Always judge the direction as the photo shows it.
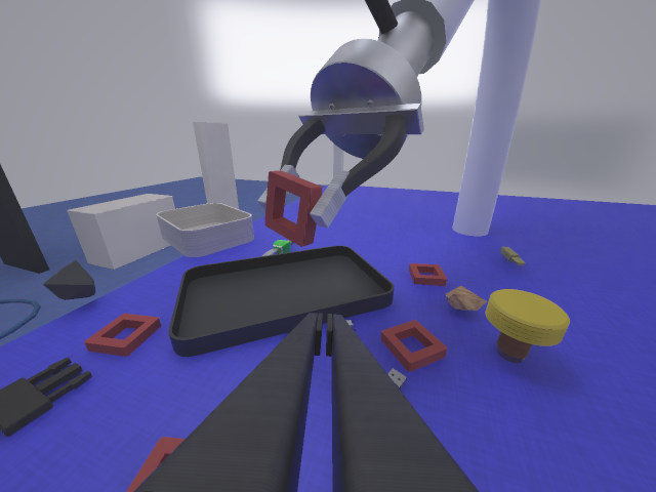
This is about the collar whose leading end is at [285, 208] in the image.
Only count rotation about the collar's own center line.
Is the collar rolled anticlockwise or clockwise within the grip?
Clockwise
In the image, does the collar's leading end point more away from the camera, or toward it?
Toward
